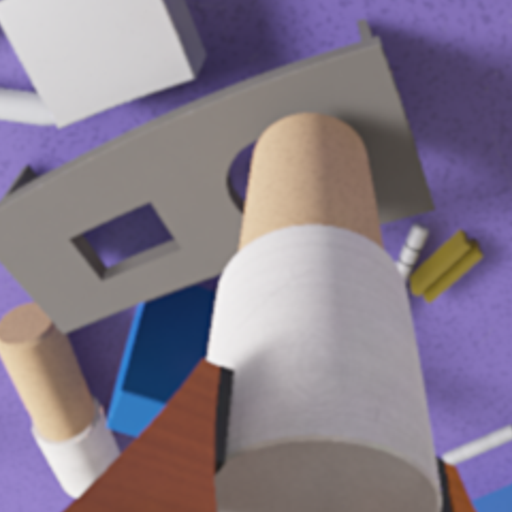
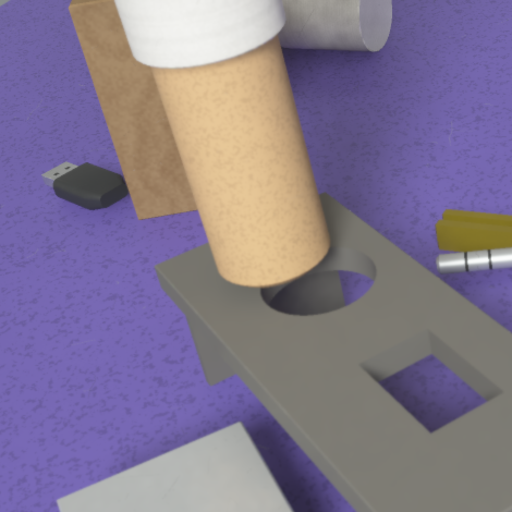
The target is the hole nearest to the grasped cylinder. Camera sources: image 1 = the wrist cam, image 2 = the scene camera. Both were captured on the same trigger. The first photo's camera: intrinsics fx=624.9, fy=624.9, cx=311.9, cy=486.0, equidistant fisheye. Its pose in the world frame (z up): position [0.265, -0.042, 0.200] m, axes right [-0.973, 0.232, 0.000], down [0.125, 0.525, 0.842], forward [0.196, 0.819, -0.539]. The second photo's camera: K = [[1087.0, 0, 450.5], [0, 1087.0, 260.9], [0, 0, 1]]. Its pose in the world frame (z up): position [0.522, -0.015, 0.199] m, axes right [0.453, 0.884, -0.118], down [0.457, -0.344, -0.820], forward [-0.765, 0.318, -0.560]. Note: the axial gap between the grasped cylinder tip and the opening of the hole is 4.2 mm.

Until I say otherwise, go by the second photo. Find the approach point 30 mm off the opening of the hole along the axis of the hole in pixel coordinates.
(295, 179)
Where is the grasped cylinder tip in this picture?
(275, 258)
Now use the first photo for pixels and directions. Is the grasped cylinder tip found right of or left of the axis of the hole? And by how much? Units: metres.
right, 0.008 m
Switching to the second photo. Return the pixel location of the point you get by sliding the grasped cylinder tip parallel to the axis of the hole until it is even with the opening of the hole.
(278, 271)
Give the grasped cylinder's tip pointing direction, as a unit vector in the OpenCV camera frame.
[0.15, 0.82, 0.56]
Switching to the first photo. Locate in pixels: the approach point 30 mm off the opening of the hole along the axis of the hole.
(275, 243)
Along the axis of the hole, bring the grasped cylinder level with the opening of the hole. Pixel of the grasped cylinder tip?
(310, 154)
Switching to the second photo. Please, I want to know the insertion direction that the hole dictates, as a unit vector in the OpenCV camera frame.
[0.12, 0.82, 0.56]
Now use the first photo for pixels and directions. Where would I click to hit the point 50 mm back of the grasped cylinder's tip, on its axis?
(311, 265)
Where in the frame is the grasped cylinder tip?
(310, 160)
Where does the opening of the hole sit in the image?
(280, 183)
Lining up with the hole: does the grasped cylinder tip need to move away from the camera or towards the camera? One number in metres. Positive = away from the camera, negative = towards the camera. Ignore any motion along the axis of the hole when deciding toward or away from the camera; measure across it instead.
0.010
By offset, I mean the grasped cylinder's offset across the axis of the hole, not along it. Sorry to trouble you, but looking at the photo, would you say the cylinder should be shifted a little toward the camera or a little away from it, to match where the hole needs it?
away
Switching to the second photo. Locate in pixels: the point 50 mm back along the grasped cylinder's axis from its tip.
(224, 84)
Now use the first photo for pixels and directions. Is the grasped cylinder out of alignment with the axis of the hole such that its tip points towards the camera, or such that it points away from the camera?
away
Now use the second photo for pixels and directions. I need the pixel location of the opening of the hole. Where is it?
(318, 279)
